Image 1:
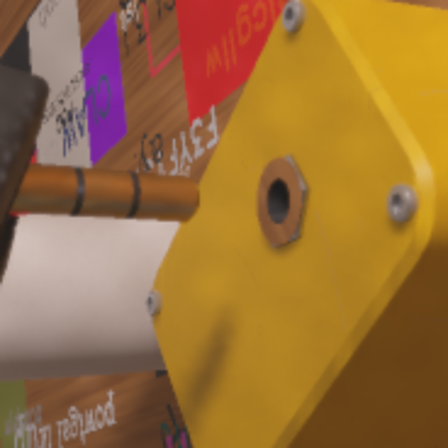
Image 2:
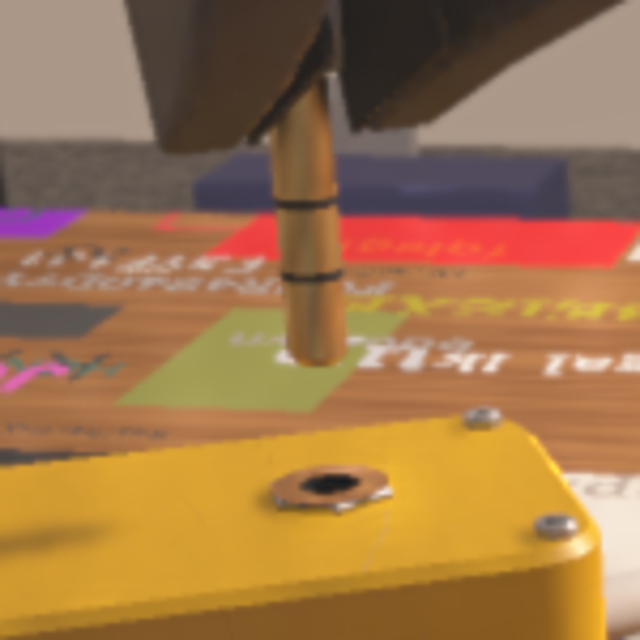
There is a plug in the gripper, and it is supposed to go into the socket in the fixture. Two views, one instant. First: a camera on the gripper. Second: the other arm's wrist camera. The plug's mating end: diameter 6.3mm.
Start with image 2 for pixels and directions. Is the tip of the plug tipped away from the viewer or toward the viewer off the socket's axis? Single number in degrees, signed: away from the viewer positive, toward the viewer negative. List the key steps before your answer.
If it were straight, the plug would be seen about 73° from end-on
It's seen about 76° from end-on
Its back end leans 76 - 73 = 3° away from the viewer, so its tip points toward the viewer
Answer: -3
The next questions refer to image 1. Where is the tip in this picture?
(192, 199)
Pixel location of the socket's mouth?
(278, 201)
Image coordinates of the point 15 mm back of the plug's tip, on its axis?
(87, 192)
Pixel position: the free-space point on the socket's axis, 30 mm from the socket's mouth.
(77, 196)
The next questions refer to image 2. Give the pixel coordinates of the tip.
(318, 362)
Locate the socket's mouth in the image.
(330, 484)
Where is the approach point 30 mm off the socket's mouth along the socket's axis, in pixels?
(302, 207)
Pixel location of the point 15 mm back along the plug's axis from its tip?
(307, 219)
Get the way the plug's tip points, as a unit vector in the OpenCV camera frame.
[0.01, 0.92, 0.39]
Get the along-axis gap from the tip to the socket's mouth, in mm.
13.6 mm
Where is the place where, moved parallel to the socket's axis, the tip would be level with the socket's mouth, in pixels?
(330, 484)
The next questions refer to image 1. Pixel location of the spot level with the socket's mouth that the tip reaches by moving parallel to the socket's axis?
(278, 201)
